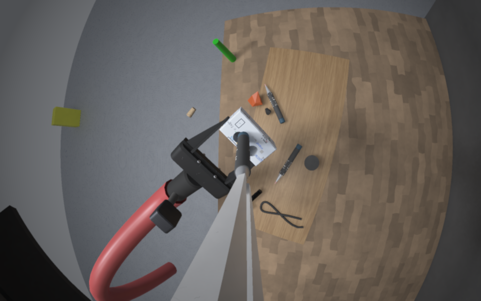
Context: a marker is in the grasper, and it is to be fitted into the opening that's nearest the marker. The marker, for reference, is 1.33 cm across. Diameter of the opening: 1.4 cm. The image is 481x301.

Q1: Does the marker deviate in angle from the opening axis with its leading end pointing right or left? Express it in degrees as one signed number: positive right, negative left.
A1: -1
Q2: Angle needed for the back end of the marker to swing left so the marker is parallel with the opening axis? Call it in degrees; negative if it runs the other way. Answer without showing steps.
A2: 1
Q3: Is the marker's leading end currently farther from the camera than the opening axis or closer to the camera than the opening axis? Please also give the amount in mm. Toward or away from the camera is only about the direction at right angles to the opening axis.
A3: Closer, 2 mm
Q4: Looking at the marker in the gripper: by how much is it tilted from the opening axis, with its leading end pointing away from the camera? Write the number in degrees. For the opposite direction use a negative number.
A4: -3
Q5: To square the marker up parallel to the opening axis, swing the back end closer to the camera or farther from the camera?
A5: Closer
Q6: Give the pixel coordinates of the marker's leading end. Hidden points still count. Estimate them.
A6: (243, 136)
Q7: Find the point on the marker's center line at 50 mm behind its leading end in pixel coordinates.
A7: (243, 154)
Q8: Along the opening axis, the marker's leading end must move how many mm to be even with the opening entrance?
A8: Unclear at this size: about 0 to 16 mm. A closer look would help.
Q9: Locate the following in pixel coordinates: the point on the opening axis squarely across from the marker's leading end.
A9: (238, 137)
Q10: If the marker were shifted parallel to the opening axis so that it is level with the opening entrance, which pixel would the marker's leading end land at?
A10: (243, 136)
